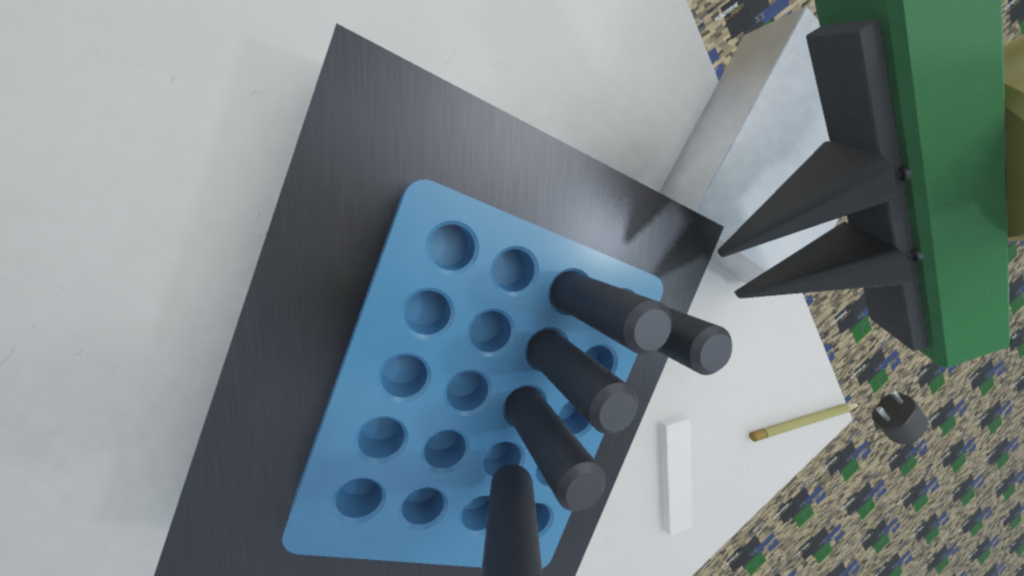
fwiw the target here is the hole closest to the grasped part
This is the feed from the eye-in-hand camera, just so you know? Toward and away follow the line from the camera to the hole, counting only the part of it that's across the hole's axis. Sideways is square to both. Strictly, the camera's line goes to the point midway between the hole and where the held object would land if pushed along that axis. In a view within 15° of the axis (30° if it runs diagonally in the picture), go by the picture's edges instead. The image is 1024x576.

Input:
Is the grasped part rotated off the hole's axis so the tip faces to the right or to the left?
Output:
right
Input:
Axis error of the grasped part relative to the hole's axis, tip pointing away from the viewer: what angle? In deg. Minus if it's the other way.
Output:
18
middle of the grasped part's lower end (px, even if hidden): (511, 482)
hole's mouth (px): (503, 461)
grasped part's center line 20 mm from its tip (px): (511, 512)
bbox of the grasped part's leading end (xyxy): [496, 467, 527, 497]
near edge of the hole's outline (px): (496, 446)
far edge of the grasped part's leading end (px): (517, 496)
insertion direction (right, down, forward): [-0.30, -0.20, 0.93]
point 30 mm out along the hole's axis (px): (528, 515)
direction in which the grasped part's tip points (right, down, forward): [0.00, 0.00, 1.00]
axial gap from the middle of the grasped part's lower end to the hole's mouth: 12.8 mm
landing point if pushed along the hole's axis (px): (502, 461)
